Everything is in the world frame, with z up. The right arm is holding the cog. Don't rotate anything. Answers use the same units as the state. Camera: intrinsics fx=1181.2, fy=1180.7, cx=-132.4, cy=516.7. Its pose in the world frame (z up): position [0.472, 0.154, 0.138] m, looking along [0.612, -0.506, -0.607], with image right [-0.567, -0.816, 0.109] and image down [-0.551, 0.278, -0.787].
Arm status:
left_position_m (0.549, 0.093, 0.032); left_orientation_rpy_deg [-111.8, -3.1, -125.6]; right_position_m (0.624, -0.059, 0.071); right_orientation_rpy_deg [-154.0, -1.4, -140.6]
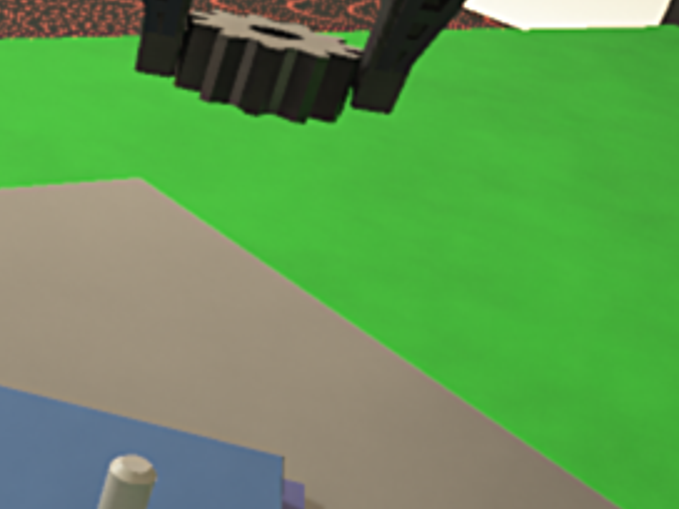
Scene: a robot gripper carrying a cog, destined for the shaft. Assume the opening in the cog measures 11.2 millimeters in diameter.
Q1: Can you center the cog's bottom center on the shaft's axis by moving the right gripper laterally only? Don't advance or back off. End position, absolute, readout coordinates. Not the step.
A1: (0.602, -0.026, 0.071)
